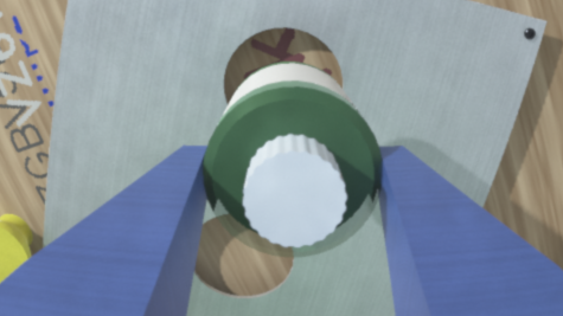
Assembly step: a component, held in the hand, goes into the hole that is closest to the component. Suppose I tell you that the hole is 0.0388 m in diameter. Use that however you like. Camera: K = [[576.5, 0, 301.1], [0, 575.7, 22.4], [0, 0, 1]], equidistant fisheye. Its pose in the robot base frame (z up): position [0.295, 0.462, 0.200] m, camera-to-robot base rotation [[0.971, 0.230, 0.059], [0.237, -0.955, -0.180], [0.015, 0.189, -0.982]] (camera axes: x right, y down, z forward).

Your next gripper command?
Tilt the component's rear end 9 deg away from the camera, pivoting on its leading end. Shift the component 2.3 mm left. Then slide it straight in.

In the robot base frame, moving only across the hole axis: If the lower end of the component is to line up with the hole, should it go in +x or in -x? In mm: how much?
2.3 mm -x

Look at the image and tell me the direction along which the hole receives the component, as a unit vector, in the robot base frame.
[0.00, 0.00, -1.00]
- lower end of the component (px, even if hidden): [289, 122]
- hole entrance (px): [283, 86]
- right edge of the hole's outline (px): [342, 87]
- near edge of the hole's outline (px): [285, 27]
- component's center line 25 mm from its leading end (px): [291, 143]
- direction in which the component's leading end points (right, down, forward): [-0.03, -0.03, 1.00]
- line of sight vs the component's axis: 11 deg
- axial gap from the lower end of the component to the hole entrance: 31.4 mm
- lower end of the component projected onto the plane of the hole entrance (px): [290, 87]
